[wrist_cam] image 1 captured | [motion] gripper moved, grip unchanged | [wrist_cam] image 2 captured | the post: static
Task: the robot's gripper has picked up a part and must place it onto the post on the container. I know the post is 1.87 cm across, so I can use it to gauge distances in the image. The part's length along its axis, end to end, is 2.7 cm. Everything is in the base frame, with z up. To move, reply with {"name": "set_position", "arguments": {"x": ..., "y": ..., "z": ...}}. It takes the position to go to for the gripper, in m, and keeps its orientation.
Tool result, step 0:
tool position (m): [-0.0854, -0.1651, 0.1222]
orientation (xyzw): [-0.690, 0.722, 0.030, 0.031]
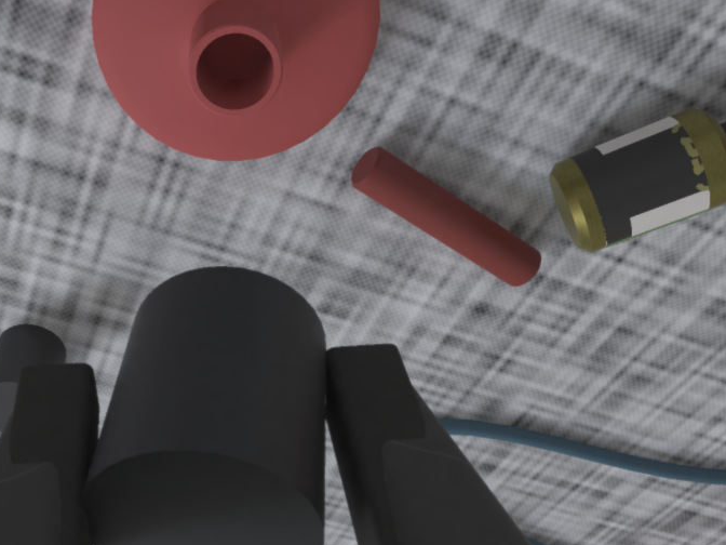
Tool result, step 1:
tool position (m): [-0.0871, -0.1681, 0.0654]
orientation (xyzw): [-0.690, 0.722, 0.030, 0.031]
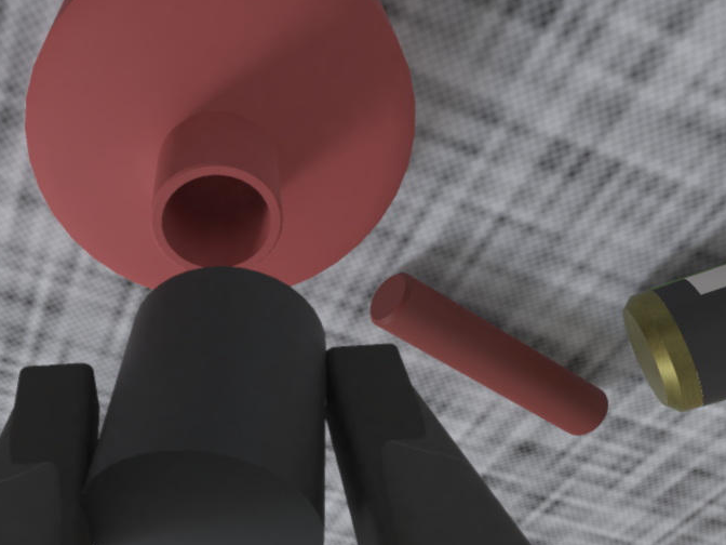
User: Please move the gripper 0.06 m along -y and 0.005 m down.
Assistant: {"name": "set_position", "arguments": {"x": -0.0871, "y": -0.2281, "z": 0.0604}}
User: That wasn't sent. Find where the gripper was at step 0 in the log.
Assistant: [-0.0854, -0.1651, 0.1222]
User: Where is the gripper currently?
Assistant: [-0.0871, -0.1681, 0.0654]
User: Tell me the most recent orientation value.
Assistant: [-0.690, 0.722, 0.030, 0.031]
